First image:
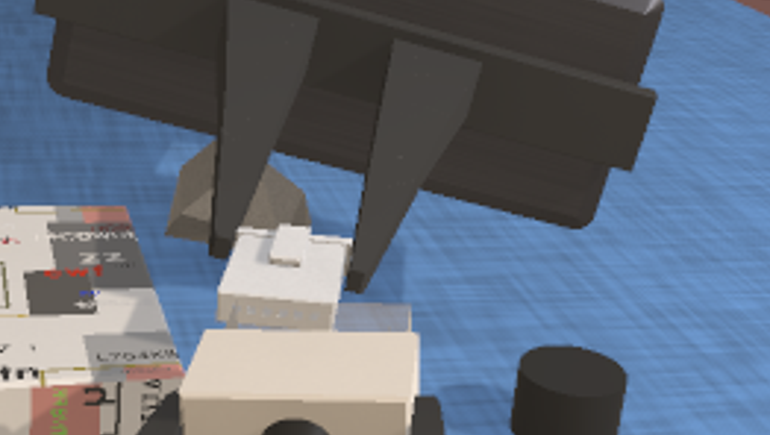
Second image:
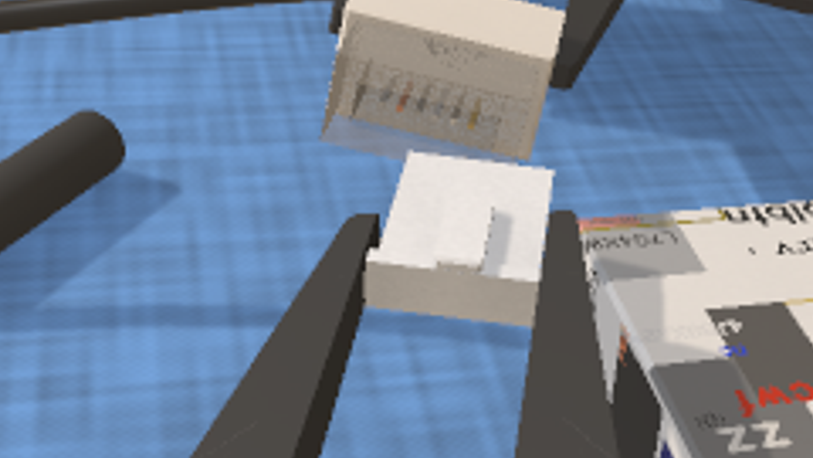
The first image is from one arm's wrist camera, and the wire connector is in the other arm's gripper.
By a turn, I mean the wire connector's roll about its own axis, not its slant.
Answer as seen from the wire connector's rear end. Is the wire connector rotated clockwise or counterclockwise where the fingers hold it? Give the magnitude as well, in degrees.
Clockwise, 9 deg
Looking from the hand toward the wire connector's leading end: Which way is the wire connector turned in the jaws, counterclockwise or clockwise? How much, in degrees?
Clockwise, 9 deg
